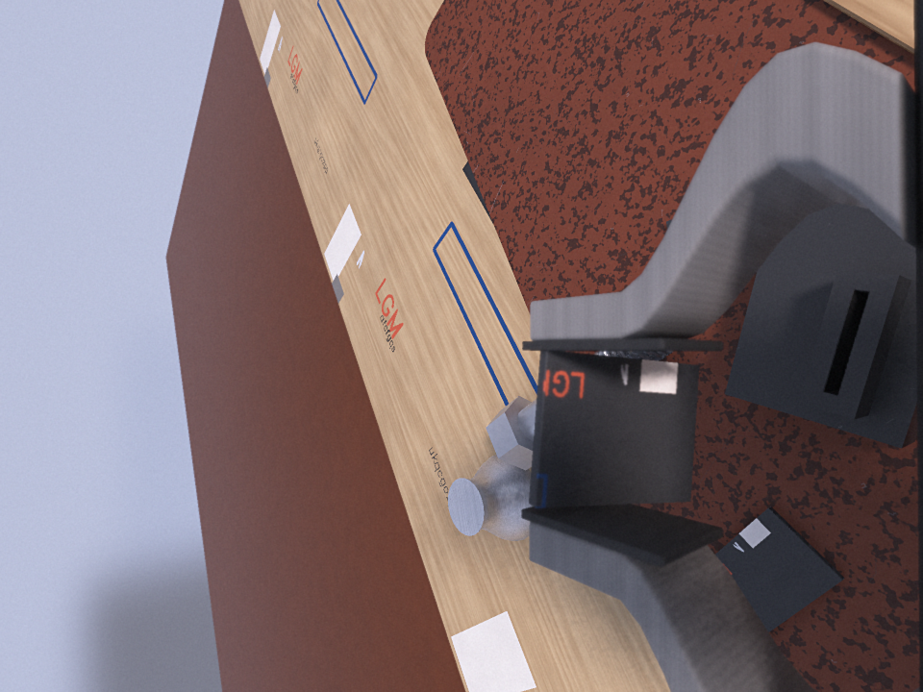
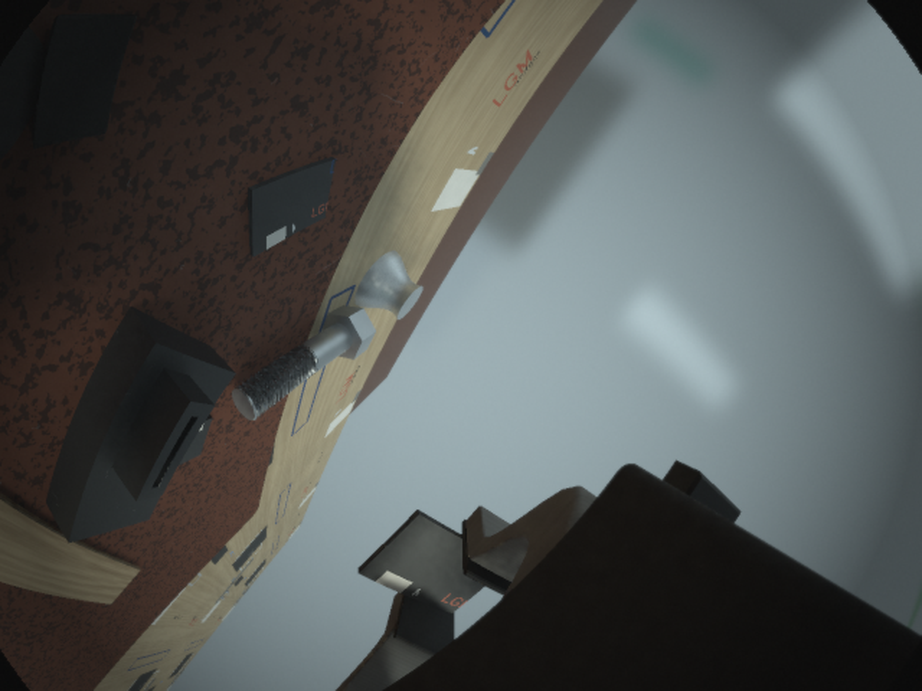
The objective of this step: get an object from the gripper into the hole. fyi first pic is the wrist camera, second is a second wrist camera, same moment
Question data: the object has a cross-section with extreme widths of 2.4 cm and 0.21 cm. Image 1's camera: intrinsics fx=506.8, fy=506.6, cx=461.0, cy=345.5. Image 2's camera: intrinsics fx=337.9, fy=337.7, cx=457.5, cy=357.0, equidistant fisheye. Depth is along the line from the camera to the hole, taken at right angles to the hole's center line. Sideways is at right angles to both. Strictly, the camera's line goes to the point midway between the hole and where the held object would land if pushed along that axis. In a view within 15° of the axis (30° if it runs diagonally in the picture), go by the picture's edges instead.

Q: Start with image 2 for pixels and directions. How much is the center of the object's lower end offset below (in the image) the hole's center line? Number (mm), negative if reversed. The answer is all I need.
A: -19
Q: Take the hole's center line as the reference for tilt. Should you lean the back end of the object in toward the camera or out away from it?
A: toward
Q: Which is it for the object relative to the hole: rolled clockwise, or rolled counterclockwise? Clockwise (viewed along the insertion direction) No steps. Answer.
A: Counterclockwise
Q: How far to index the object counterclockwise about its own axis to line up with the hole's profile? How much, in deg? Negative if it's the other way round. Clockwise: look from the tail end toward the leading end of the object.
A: -13
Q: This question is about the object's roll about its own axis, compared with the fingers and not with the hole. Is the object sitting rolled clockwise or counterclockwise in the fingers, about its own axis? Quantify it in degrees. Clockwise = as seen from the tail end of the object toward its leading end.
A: 1° clockwise
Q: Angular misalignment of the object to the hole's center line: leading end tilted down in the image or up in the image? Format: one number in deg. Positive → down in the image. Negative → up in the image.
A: 7
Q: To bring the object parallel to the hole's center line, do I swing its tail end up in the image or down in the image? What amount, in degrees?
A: 7° down
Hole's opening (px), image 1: [845, 343]
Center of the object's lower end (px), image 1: [691, 432]
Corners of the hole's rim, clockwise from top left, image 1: [854, 289], [869, 291], [837, 395], [823, 391]
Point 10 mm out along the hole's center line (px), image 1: [832, 342]
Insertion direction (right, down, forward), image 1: [0.77, 0.01, 0.63]
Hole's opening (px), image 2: [173, 453]
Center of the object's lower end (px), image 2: [385, 543]
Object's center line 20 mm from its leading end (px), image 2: [448, 574]
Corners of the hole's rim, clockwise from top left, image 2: [191, 416], [198, 417], [158, 486], [152, 488]
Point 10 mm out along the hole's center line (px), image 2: [197, 481]
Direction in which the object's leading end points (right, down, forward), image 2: [-0.72, -0.64, -0.27]
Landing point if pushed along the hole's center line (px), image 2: [218, 399]
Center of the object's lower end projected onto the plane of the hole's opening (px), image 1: [799, 411]
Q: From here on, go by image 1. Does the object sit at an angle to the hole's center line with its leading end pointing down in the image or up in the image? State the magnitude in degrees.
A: 7° down
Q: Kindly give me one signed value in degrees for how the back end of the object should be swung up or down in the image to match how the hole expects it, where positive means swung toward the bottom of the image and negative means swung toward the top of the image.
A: +7°
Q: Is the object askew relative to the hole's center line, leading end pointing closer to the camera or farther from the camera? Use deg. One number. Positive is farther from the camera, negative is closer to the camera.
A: -15
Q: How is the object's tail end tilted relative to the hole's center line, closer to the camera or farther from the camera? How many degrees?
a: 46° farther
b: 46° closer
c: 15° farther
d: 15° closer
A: c
